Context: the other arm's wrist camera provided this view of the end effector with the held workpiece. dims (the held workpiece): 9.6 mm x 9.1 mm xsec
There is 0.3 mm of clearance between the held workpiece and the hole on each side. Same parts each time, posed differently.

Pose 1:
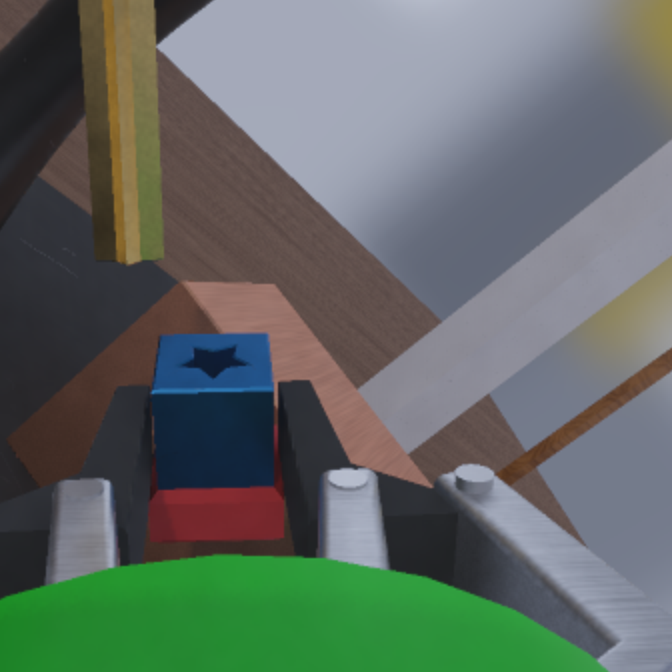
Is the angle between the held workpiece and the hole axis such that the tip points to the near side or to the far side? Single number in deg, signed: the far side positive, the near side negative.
-9.9

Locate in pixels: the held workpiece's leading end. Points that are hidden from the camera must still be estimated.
(130,258)

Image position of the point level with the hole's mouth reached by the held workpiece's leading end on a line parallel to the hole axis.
(138,362)

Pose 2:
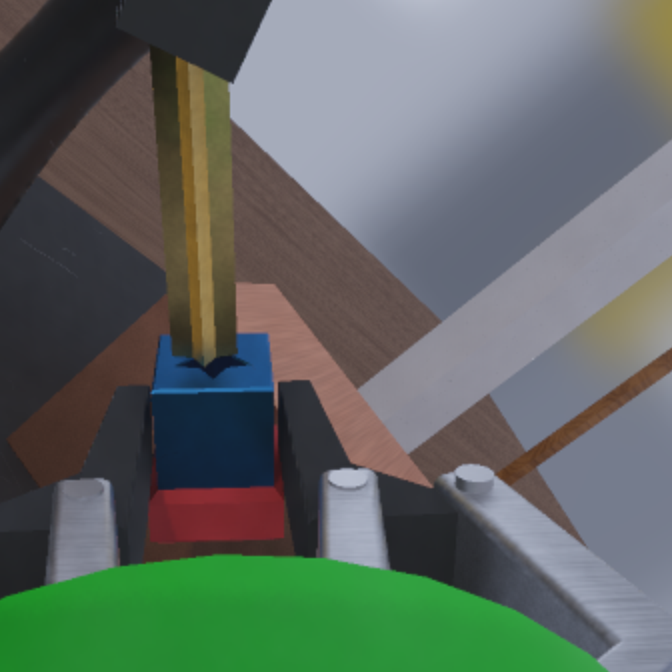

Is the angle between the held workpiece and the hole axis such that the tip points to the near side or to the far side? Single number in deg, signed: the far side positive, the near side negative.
+1.0

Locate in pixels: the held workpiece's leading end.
(205,351)

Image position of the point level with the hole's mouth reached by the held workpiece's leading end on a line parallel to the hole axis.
(205,366)

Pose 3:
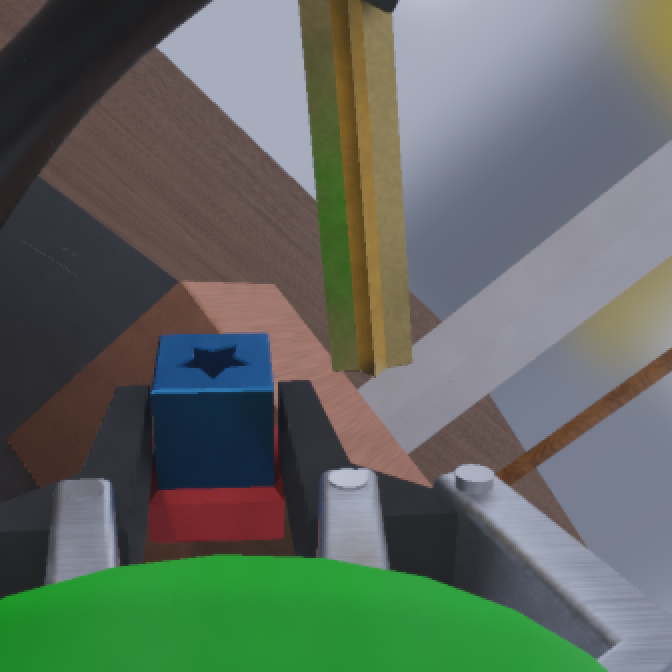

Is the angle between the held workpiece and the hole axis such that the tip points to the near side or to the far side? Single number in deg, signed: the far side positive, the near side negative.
-7.5

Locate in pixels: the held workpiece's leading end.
(371,363)

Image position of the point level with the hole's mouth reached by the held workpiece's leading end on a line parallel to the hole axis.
(365,449)

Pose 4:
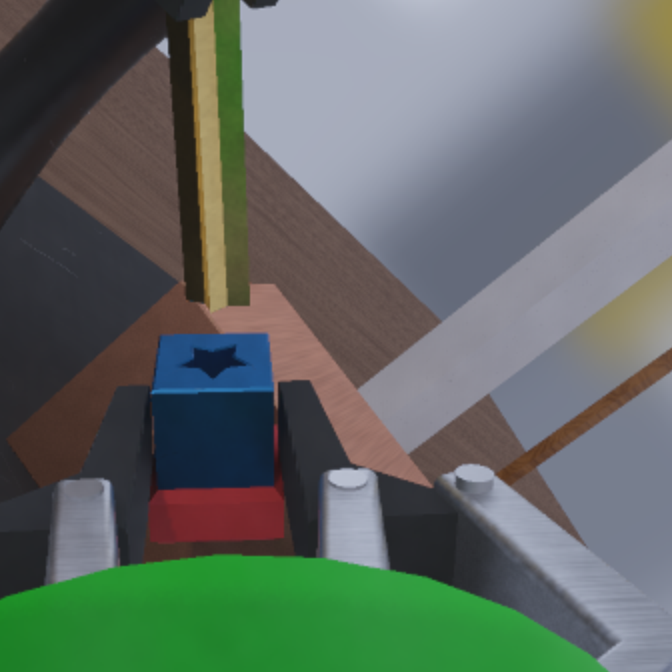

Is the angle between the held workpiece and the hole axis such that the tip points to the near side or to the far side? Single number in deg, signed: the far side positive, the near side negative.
-0.3

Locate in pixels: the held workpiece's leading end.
(220,299)

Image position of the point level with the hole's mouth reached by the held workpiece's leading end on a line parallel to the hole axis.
(222,363)

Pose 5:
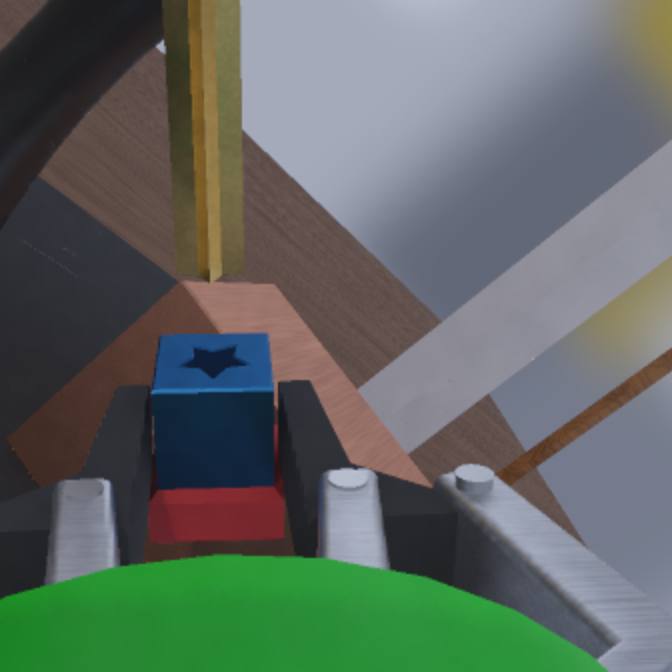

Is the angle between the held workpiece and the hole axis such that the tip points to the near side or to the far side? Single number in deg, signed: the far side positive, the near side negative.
0.0

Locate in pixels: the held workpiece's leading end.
(210,270)

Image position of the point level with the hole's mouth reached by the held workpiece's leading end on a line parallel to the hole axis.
(213,359)

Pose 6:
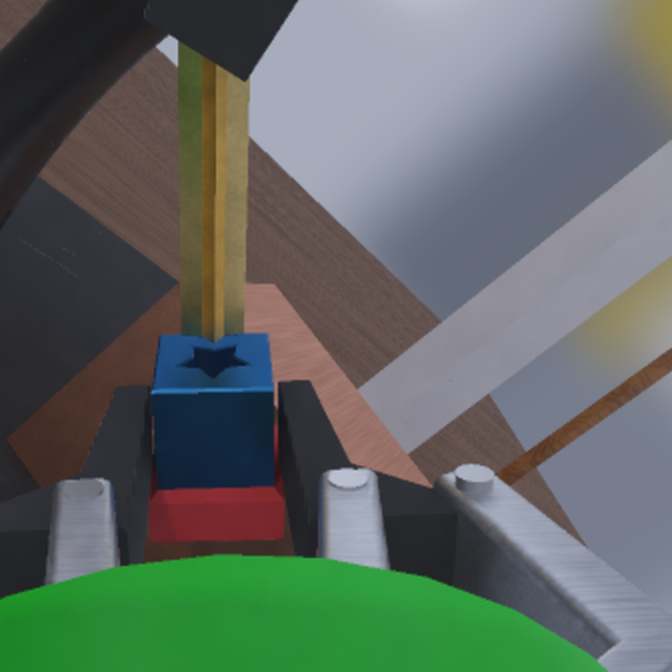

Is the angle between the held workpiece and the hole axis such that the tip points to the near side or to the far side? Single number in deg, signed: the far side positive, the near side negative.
-1.4

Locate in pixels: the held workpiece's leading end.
(211,330)

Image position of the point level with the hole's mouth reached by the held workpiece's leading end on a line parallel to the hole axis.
(212,347)

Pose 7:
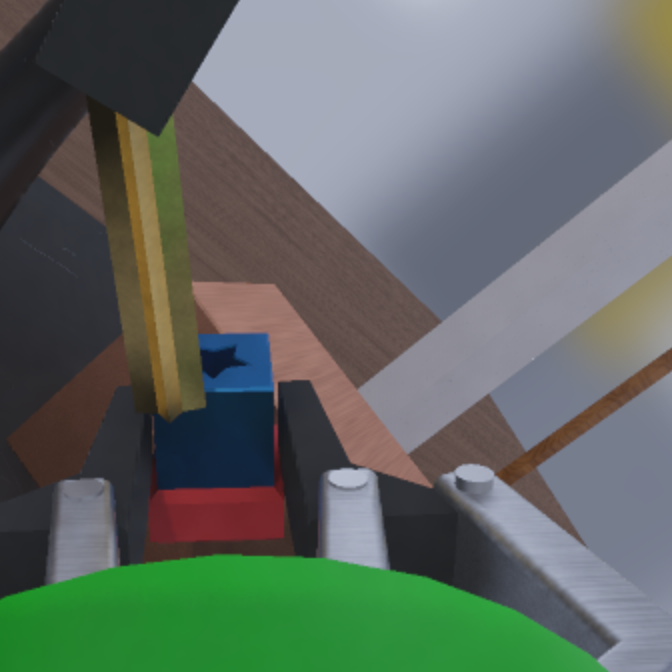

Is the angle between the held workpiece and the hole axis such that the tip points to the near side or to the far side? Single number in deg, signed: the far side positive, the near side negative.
-1.0

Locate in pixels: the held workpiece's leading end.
(171,405)

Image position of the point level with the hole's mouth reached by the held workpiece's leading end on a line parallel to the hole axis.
(171,407)

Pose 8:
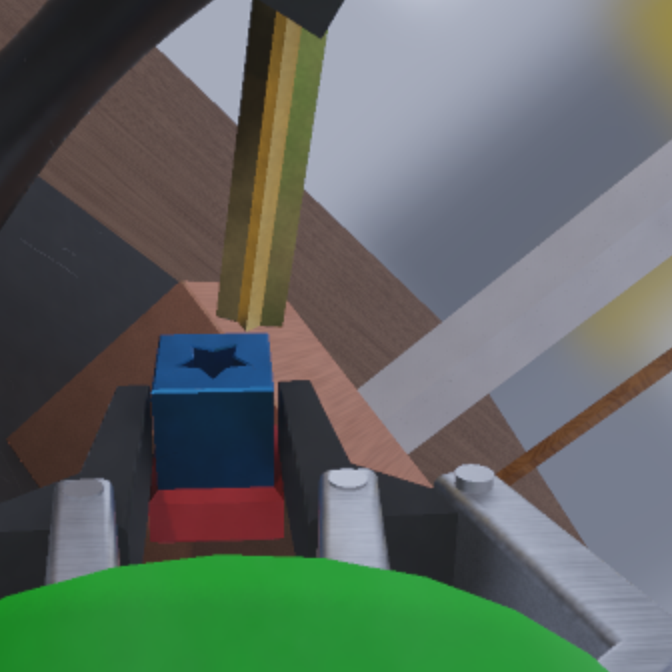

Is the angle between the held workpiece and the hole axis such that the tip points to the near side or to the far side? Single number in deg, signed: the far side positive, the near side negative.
-0.1

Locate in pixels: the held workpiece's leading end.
(250,318)

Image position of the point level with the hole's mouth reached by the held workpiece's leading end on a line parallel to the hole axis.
(250,371)
